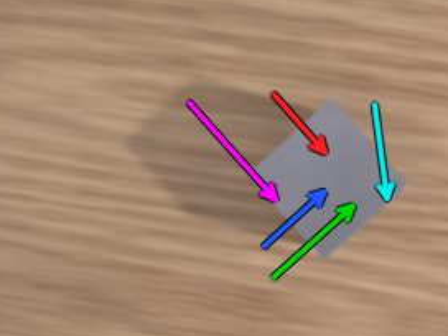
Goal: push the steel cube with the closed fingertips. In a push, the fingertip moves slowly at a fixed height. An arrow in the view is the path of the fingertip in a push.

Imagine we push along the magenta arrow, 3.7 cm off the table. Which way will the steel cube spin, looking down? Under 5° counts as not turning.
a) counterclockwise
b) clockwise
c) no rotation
a
